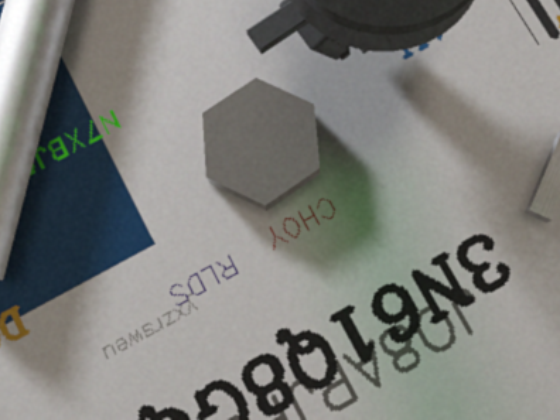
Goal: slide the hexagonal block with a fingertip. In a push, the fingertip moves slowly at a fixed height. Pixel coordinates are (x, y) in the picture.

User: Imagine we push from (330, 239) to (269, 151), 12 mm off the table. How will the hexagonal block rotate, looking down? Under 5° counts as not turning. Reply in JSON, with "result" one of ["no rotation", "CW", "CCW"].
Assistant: {"result": "no rotation"}
